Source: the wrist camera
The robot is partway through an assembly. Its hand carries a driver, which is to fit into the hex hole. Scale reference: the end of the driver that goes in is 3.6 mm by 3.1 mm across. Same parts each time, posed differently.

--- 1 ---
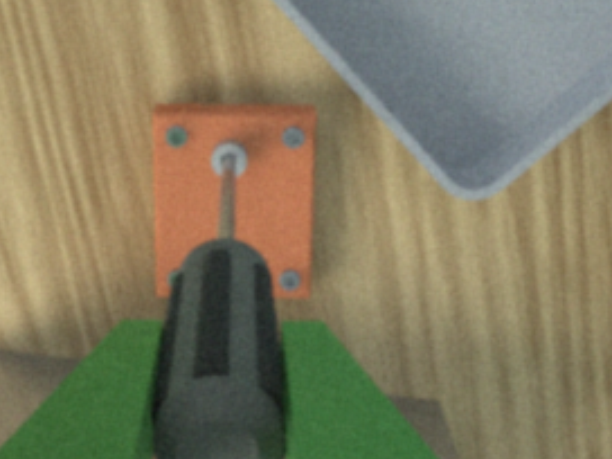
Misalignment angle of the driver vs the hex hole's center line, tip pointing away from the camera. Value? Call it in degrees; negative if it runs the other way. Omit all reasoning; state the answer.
0

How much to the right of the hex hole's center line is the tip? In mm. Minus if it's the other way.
0.0

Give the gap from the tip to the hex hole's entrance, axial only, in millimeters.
2.4

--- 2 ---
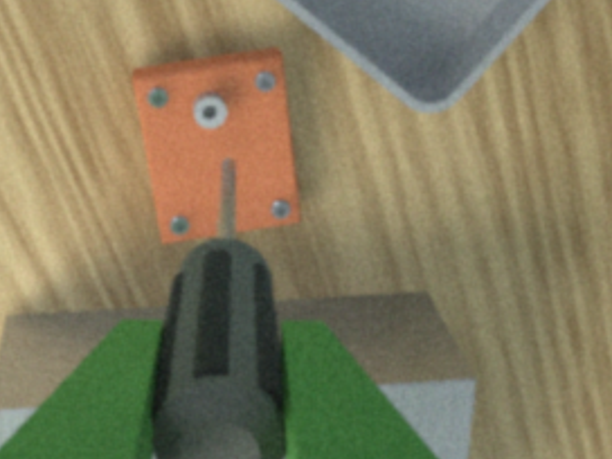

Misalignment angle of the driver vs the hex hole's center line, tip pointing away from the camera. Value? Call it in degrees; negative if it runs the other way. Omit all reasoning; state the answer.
6

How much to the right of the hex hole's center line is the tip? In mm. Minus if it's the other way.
1.4

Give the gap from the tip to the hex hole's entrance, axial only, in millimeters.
25.9

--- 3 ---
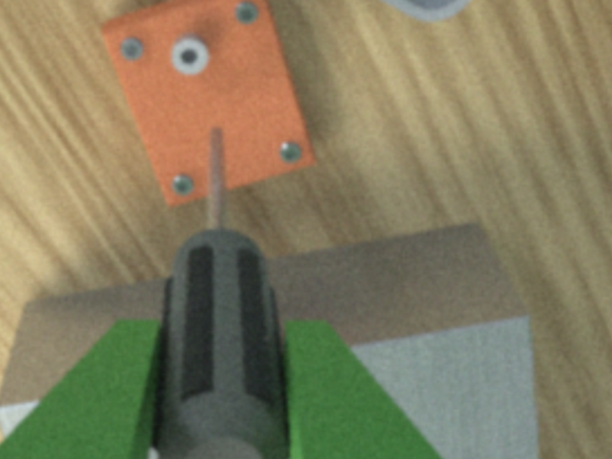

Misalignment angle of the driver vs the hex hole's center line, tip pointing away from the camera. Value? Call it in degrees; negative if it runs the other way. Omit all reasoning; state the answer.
3

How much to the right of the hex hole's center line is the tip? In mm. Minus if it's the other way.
5.8

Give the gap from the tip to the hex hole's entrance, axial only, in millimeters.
6.5

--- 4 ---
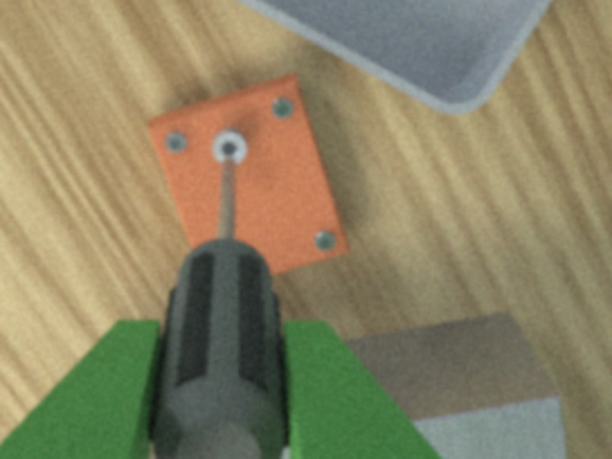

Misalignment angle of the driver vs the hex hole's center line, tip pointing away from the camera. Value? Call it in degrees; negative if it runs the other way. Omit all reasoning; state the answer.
0

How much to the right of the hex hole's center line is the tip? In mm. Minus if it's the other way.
0.0

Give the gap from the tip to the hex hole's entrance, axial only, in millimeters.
12.7

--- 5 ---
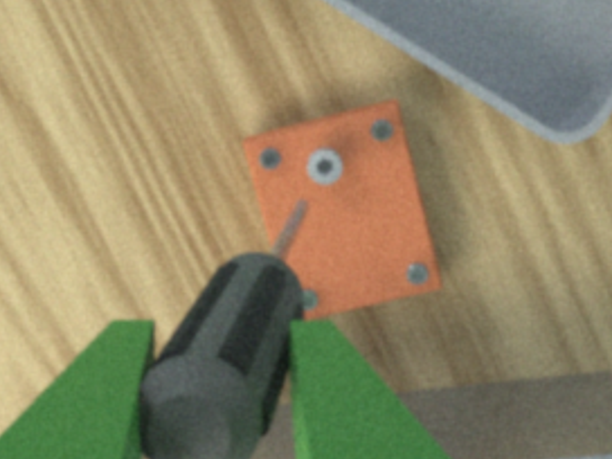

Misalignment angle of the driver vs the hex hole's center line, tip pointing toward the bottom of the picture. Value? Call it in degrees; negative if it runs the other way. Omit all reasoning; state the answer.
-1

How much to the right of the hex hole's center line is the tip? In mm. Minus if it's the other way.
-5.0

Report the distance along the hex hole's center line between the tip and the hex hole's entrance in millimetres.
Hard to tell from nearly end-on: probably 0 to 23 mm. A side view would settle it.

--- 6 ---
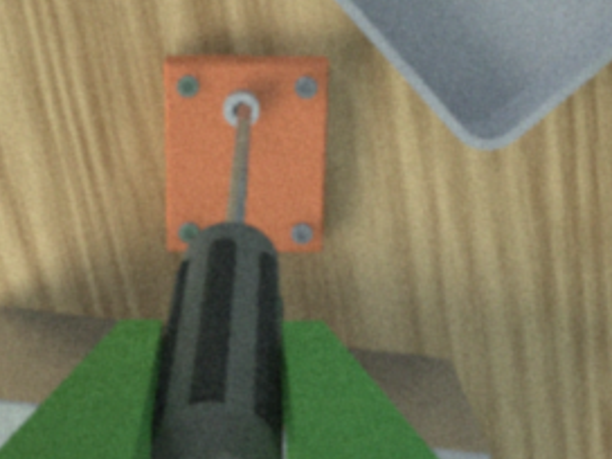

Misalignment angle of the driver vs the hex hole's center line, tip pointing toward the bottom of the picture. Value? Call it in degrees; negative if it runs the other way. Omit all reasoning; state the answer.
-8

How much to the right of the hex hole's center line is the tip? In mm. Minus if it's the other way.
0.9

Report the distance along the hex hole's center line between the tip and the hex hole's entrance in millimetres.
Hard to tell from nearly end-on: probably 0 to 21 mm. A side view would settle it.

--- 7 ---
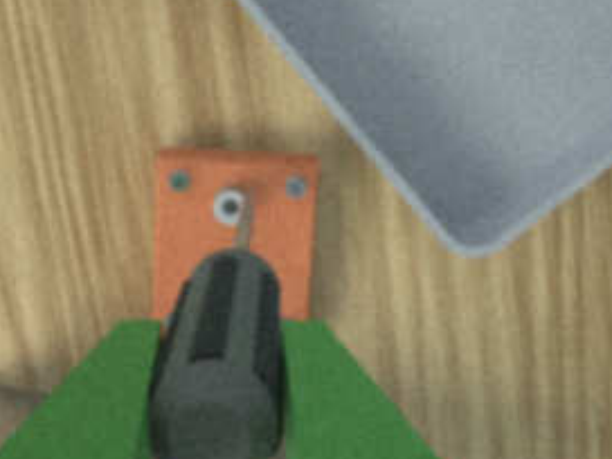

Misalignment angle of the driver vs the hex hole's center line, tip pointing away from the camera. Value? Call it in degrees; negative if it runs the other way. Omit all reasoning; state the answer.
3

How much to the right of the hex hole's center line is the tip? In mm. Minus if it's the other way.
4.3

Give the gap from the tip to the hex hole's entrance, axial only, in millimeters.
0.7

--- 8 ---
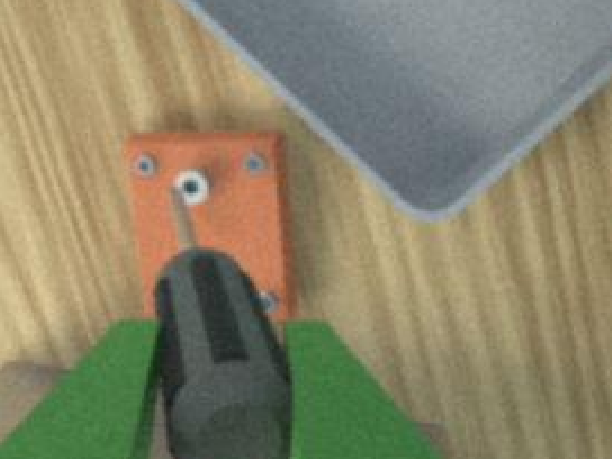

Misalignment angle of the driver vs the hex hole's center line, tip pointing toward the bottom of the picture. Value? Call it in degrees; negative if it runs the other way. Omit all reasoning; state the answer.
5

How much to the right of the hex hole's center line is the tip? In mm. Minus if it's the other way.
-1.0

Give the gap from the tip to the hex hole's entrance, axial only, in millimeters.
9.4
